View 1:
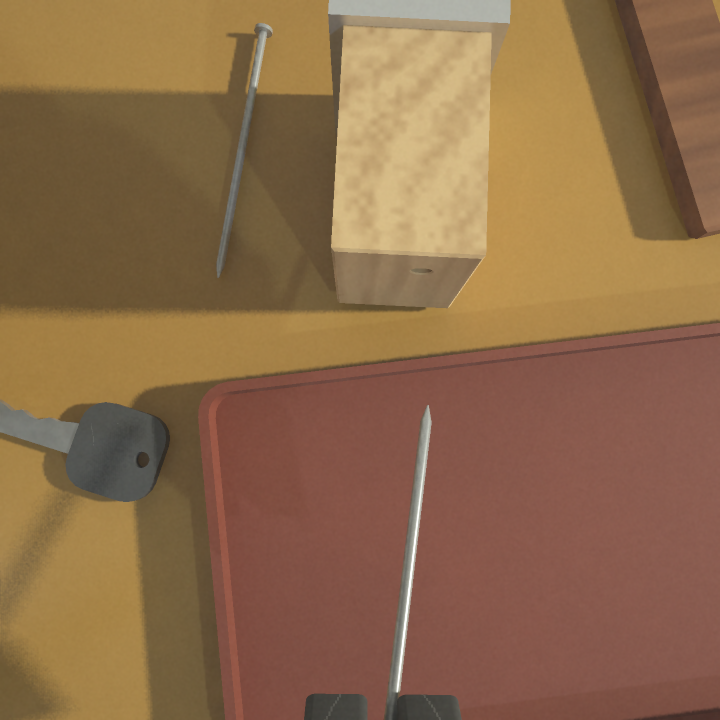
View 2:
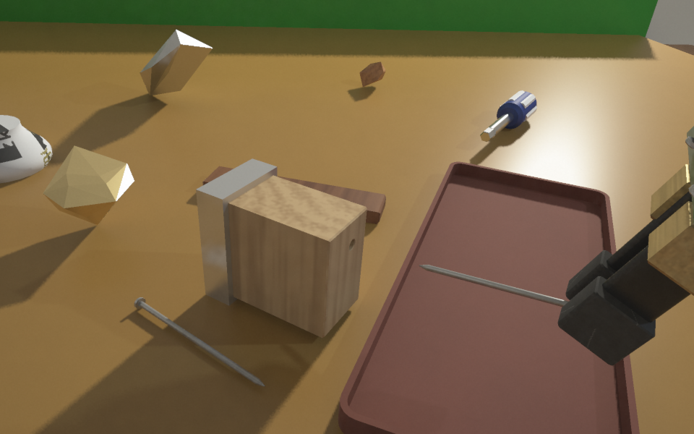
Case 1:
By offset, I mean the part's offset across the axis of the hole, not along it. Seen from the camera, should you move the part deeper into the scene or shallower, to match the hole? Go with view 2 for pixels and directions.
Shallower
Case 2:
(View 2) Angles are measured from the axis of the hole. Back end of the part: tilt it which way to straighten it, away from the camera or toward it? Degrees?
Away from the camera, 11°
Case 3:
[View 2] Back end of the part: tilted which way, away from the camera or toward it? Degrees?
Toward the camera, 11°
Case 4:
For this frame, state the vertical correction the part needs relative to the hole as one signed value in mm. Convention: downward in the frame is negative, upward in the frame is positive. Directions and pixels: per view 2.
-1.5 mm
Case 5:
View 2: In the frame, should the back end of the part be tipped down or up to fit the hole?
down
